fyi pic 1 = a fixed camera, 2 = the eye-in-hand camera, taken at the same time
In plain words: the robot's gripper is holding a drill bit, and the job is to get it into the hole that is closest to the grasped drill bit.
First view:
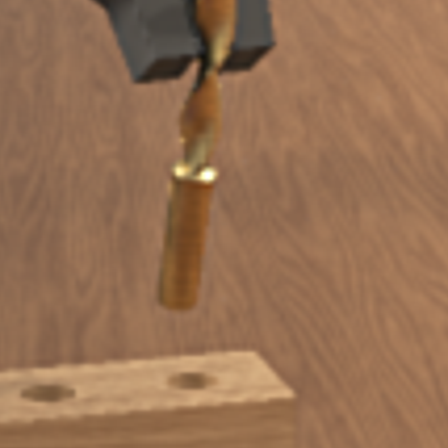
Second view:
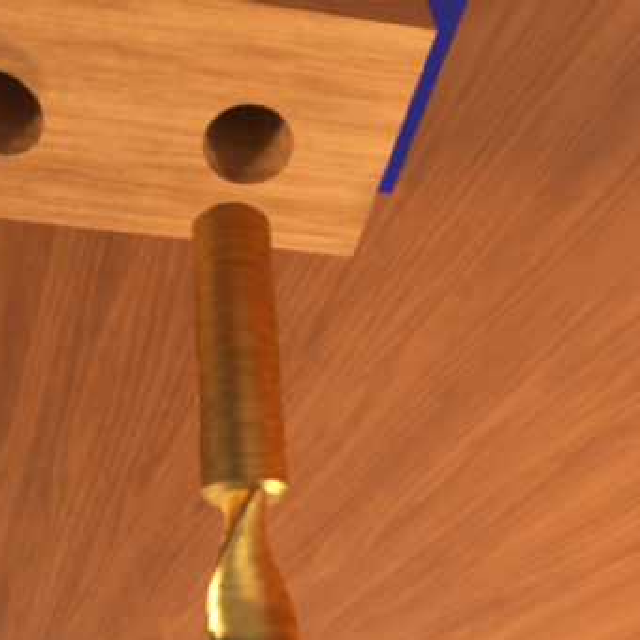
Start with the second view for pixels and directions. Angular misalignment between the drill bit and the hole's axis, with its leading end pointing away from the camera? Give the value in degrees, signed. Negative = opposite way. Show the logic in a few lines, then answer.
If it were straight, the drill bit would be seen about 40° from end-on
It's seen about 55° from end-on
Its back end leans 55 - 40 = 15° further from the camera, so its leading end points nearer to the camera
Final answer: -15
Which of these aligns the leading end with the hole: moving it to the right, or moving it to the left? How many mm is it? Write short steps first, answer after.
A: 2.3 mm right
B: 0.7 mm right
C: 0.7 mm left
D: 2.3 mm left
Leading end at (230, 221), hole at (248, 146)
Gap along the axis ≈ 16.2 mm
Pushed straight in, it lands at (228, 131)
Its miss has a component of 19.0 px to the left
Scale that way ≈ 8.27 px/mm
Offset = 19.0 / 8.27 = 2.3 mm
Final answer: A
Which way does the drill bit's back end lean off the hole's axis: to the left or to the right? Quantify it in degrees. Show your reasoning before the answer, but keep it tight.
Leading end at (230, 221)
30 mm back along its center line: (244, 488)
If it were straight, that would be at (236, 453)
The difference has a component of 6.2 px to the right
At about 10.96 px/mm, that's 6.2 / 10.96 = 0.6 mm
Its back end leans asin(0.6 / 30) = 1° that way, so its leading end points to the left
Final answer: 1° right
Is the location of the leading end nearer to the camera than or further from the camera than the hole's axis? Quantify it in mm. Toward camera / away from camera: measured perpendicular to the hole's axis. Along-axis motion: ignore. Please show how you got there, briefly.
The second view: leading end at (230, 221), hole at (248, 146)
The first view: leading end at (176, 303), hole at (192, 381)
Let g be the gap along the axis, d the offset away from the second view's camera, and s the offset to the right in the second view
s ≈ -2.3 mm
In the second view it looks 7.5 mm out along the axis: 0.57 g + 0.82 d + 0.02 s = 7.5
In the first view it looks 15.7 mm out along the axis: 0.95 g - 0.28 d + 0.13 s = 15.7
Solving: g = 16.2 mm, d = -2.1 mm
Final answer: 2.1 mm nearer
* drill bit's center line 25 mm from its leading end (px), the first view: (190, 193)
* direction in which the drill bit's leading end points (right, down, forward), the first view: [-0.13, 0.83, 0.54]
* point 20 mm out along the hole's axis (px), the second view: (253, 260)
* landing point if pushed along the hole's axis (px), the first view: (177, 379)
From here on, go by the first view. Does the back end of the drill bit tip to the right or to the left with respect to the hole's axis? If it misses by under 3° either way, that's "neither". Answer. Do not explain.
right
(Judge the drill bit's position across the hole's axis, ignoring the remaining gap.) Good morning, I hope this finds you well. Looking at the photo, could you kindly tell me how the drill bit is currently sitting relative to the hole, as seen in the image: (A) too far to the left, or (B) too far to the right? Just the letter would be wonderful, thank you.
A
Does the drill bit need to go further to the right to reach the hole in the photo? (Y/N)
Y
